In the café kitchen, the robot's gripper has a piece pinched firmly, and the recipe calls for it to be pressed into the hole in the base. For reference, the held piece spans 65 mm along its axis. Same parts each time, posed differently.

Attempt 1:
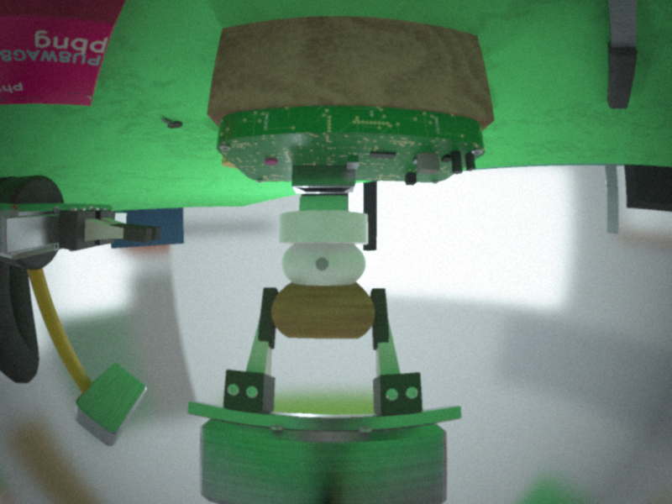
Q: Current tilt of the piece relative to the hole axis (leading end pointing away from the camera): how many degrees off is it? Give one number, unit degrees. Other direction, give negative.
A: 0
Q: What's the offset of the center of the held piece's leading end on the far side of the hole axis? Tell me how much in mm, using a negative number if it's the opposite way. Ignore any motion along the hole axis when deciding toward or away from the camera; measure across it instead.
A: 0.0
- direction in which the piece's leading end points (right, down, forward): [0.00, -1.00, 0.01]

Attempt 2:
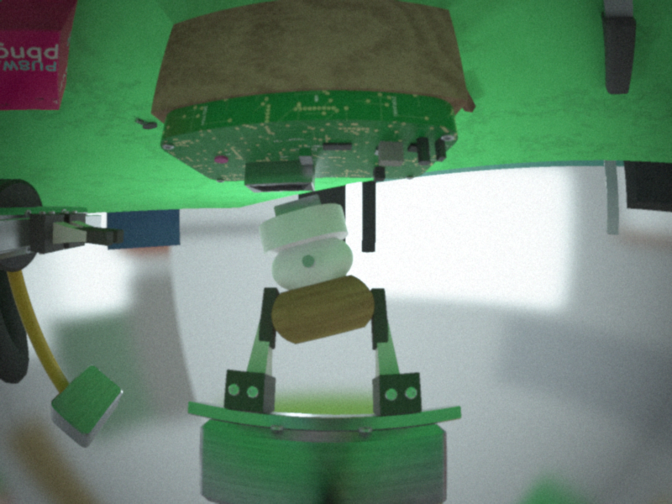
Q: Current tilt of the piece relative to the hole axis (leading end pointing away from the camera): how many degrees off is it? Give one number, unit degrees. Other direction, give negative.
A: 7
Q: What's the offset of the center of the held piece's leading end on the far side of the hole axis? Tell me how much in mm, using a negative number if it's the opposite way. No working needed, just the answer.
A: 14.7
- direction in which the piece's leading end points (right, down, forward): [-0.26, -0.96, 0.09]

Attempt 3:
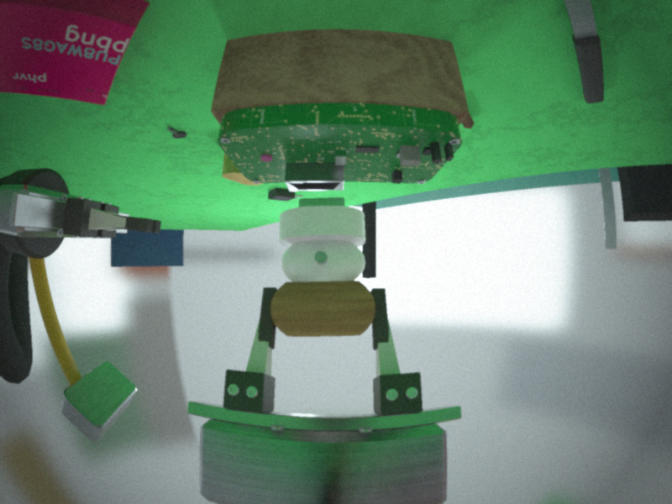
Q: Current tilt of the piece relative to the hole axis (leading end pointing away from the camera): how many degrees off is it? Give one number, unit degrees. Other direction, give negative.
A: 3
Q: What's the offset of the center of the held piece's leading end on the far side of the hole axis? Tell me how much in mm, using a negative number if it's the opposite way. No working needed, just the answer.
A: -1.0
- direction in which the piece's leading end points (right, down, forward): [-0.02, -0.99, 0.16]

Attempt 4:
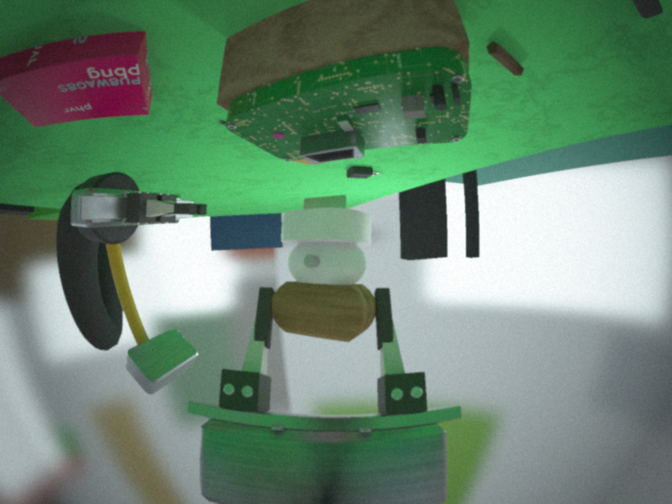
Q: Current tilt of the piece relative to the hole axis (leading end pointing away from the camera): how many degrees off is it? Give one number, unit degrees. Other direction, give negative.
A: 2
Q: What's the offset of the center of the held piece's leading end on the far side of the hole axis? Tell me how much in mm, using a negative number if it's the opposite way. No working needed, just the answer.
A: 1.8
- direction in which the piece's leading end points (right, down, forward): [0.03, -1.00, 0.07]
